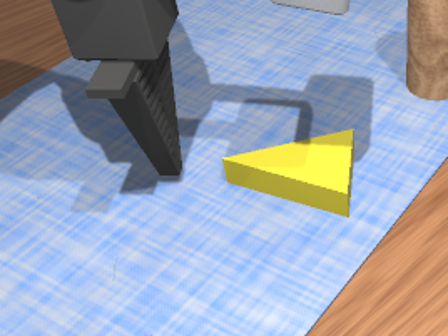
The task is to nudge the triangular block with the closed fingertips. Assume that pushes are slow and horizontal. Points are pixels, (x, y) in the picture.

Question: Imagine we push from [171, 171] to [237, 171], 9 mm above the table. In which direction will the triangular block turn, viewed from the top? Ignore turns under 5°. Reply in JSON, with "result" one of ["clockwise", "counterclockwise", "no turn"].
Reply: {"result": "no turn"}

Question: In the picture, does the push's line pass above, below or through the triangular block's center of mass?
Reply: Through it

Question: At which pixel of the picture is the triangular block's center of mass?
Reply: [308, 171]

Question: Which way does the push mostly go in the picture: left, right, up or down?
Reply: right
